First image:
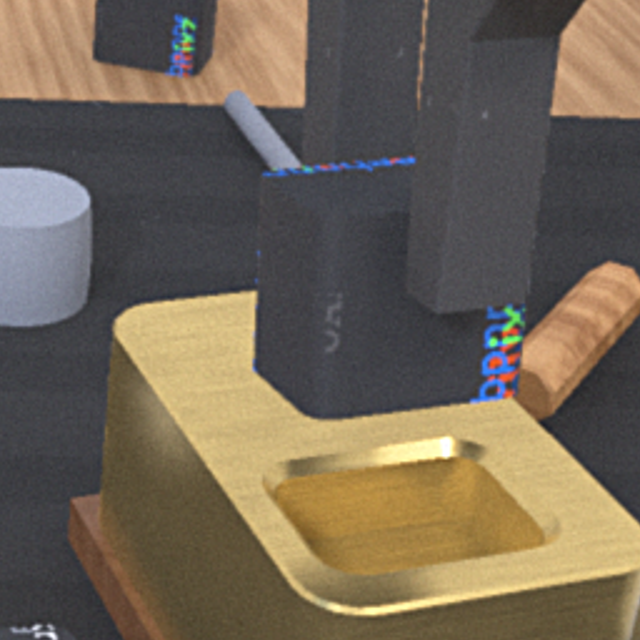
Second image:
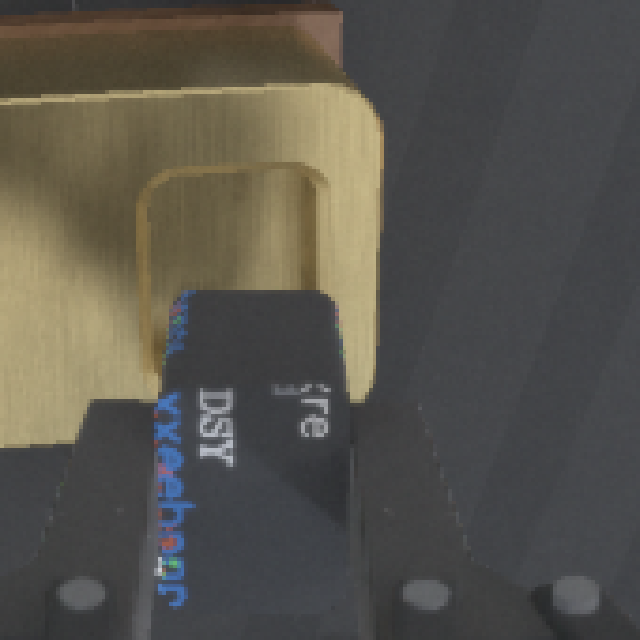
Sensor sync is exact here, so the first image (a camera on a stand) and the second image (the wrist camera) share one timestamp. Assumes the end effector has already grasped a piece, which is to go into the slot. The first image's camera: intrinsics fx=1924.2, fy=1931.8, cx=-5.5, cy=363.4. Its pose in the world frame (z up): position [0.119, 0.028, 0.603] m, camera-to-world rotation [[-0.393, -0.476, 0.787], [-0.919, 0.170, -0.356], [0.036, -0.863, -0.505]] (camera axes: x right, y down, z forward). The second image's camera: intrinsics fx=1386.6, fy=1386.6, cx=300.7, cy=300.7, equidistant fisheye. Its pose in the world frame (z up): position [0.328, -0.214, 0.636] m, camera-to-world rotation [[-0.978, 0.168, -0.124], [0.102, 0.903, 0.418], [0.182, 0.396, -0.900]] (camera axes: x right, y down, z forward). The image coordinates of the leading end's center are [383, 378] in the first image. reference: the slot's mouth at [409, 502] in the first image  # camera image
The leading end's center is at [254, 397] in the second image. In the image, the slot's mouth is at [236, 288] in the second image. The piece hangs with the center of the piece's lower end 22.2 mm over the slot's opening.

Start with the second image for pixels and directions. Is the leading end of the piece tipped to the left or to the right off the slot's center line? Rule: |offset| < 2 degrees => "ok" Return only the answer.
Right
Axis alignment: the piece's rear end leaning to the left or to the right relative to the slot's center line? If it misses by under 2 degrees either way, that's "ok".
Left
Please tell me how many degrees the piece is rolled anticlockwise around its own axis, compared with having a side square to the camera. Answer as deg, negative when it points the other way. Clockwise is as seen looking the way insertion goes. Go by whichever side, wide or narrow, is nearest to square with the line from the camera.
0
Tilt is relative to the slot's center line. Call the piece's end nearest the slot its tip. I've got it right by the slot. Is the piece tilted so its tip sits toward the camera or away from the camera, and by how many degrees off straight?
Tip away from the camera, 3°
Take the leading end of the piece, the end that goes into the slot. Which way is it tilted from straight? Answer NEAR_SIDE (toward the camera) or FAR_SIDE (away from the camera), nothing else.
FAR_SIDE
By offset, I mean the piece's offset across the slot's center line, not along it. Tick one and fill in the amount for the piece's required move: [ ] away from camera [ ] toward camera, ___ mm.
Toward camera, 7 mm
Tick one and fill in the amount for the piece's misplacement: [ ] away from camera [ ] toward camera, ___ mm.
Away from camera, 7 mm
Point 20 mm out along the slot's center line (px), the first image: [429, 388]
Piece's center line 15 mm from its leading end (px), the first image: [390, 279]
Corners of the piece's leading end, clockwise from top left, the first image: [244, 362], [447, 338], [528, 395], [312, 423]
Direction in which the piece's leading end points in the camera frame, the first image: [0.01, 0.93, 0.37]
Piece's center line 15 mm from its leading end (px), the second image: [254, 449]
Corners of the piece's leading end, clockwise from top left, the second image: [169, 288], [339, 289], [333, 496], [174, 496]
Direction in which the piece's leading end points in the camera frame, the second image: [-0.03, -0.40, 0.92]
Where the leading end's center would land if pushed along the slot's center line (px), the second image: [232, 331]
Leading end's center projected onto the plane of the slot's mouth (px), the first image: [362, 506]
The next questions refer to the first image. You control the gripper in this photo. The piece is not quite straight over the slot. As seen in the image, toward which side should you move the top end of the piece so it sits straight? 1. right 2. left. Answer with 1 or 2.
1
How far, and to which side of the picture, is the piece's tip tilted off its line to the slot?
5° to the right
